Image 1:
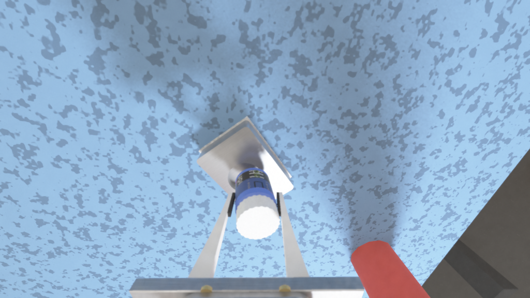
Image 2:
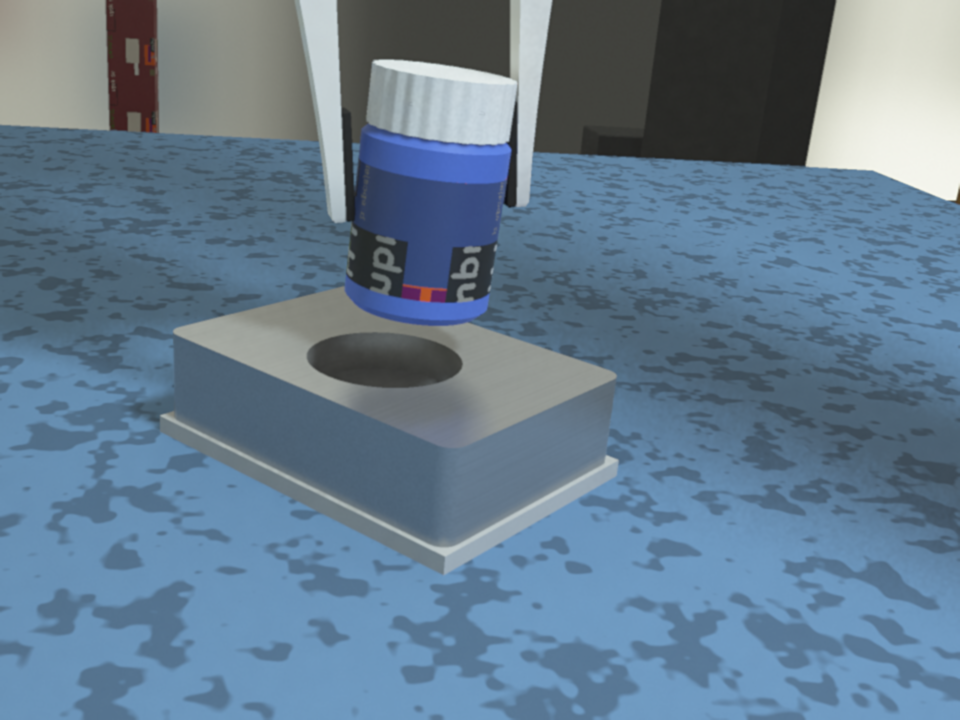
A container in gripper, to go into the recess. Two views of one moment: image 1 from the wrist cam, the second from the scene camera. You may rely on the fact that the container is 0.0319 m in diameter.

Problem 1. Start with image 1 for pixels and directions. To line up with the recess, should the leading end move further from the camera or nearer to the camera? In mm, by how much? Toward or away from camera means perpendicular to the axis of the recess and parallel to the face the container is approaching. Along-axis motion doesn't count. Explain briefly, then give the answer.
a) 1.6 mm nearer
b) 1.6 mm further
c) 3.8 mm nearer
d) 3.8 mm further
Image 1: leading end at [252, 181], recess at [245, 178]
Image 2: leading end at [415, 305], recess at [385, 358]
Let g be the gap along the axis, d the offset away from image 1's camera, and s the offset to the right in image 1
s ≈ 7.0 mm
In image 1 it looks 2.8 mm out along the axis: 0.56 g + 0.83 d - 0.03 s = 2.8
In image 2 it looks 12.2 mm out along the axis: 0.94 g - 0.35 d + 0.08 s = 12.2
Solving: g = 11.0 mm, d = -3.8 mm
=> d
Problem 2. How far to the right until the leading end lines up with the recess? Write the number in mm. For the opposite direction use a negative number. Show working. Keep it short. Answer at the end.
Leading end at [252, 181], recess at [245, 178]
Gap along the axis ≈ 11.0 mm
Pushed straight in, it lands at [252, 174]
Its miss has a component of 7.0 px to the right
Scale that way ≈ 1.01 px/mm
Offset = 7.0 / 1.01 = 6.9 mm
=> -6.9
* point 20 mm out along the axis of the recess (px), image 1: [244, 190]
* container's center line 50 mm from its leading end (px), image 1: [258, 222]
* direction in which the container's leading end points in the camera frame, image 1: [-0.14, -0.41, 0.90]
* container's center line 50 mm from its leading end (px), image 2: [444, 76]
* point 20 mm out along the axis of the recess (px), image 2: [390, 271]
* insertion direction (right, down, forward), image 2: [-0.08, 0.93, 0.35]
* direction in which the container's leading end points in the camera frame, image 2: [-0.14, 0.93, 0.33]
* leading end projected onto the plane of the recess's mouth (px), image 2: [412, 351]
